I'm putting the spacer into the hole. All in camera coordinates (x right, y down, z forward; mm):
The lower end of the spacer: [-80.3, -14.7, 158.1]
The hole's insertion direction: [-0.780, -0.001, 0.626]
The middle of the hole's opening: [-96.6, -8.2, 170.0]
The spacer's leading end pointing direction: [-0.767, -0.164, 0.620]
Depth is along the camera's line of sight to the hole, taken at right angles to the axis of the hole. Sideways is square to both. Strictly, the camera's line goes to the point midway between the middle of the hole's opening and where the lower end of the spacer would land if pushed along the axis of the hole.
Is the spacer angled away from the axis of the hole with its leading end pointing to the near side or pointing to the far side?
Far side
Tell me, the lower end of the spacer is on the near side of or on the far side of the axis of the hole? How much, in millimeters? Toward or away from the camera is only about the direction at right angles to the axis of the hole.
2 mm to the far side
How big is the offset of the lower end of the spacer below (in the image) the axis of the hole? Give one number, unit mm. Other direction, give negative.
-6
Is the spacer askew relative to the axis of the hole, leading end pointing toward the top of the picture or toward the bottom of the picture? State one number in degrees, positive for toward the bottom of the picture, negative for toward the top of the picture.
-9
